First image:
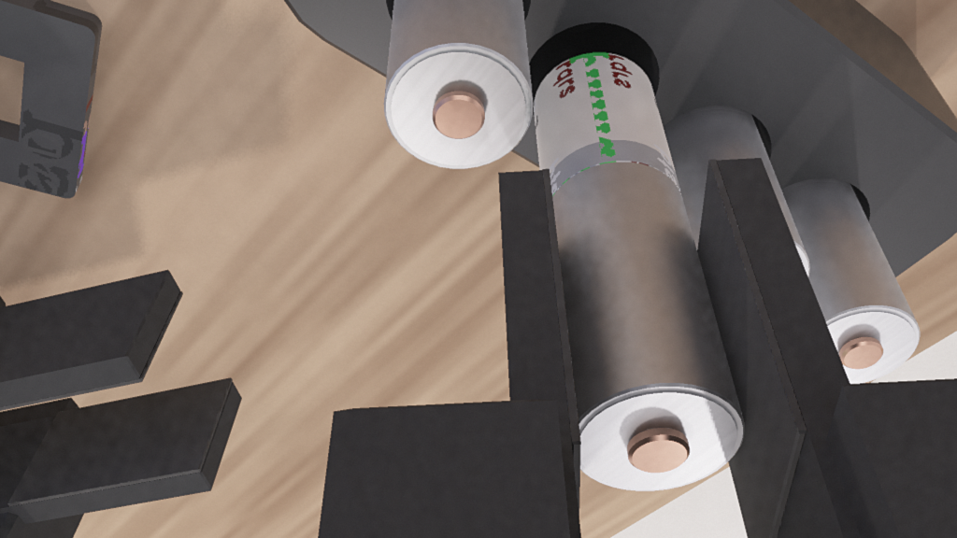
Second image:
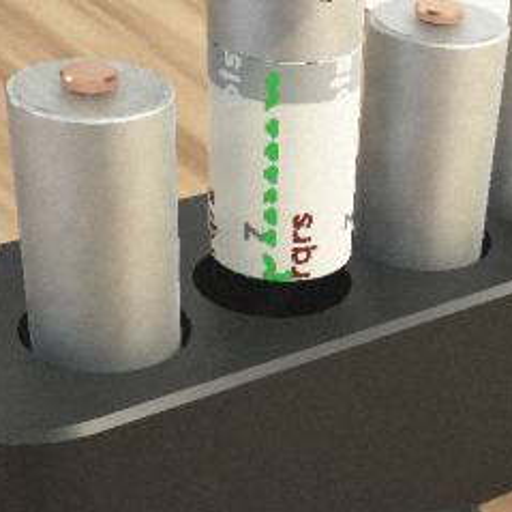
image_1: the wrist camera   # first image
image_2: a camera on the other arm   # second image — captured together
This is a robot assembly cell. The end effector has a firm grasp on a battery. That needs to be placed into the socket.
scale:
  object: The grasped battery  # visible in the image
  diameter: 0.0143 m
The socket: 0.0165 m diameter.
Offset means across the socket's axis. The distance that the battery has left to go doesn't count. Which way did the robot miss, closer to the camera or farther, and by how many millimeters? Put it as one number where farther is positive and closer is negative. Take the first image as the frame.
+0.7 mm
